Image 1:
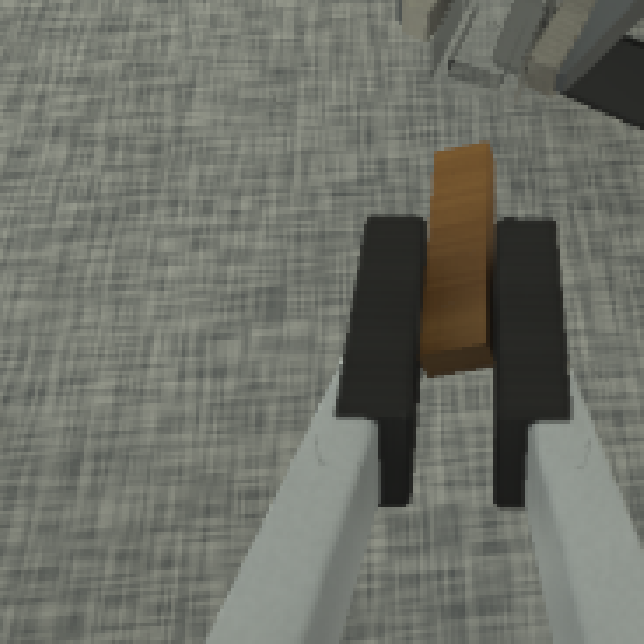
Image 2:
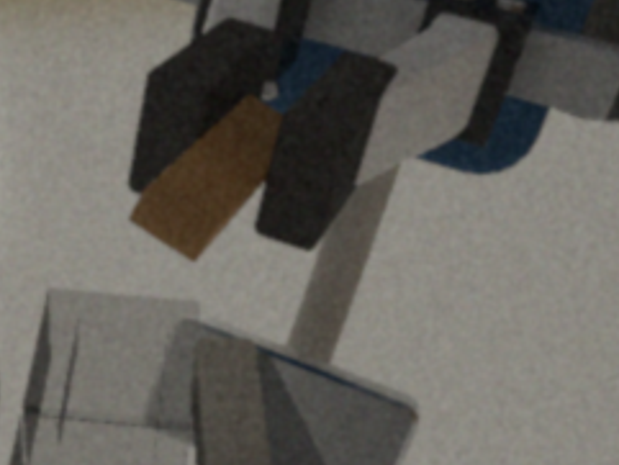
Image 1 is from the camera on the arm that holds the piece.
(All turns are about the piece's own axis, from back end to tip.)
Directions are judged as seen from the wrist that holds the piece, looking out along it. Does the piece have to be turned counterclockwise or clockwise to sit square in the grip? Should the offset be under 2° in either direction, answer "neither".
Clockwise
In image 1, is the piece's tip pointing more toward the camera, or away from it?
Away
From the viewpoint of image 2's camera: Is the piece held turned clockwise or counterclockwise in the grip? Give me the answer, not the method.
Clockwise
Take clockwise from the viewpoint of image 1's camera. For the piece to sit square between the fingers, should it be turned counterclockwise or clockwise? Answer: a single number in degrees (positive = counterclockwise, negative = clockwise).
-16
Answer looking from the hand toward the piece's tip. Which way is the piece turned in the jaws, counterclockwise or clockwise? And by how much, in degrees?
16° counterclockwise
